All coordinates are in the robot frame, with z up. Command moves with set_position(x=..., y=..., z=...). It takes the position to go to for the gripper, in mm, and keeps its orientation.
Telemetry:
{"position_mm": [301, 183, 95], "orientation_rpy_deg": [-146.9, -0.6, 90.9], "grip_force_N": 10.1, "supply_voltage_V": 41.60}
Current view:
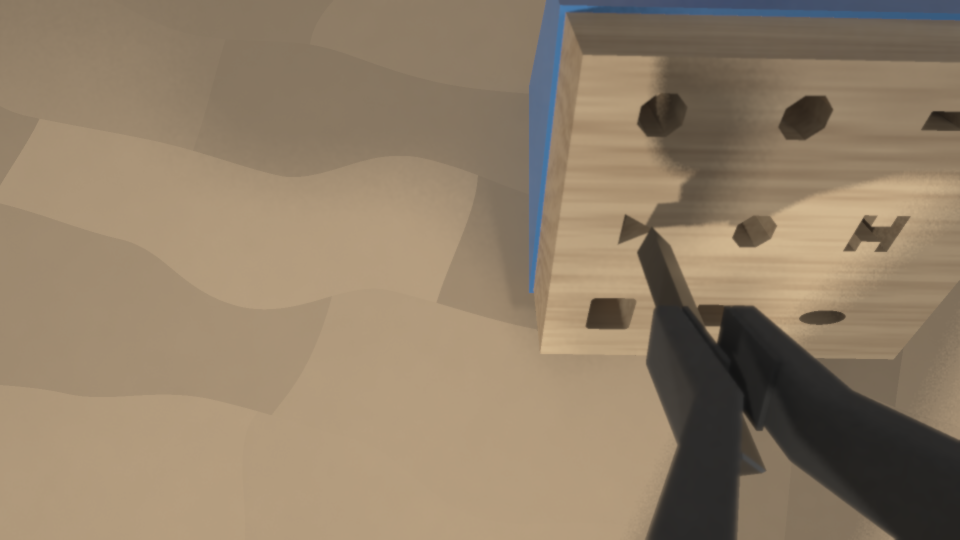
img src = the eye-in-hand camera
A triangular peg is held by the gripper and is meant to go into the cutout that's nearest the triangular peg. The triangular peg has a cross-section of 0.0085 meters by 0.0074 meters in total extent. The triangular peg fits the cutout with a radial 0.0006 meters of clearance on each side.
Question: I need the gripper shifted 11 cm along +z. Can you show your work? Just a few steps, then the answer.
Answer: Now at [301, 183, 95]
Move by [0, 0, 110]
x: 301 + 0 = 301
y: 183 + 0 = 183
z: 95 + 110 = 205
Final answer: set_position(x=301, y=183, z=205)
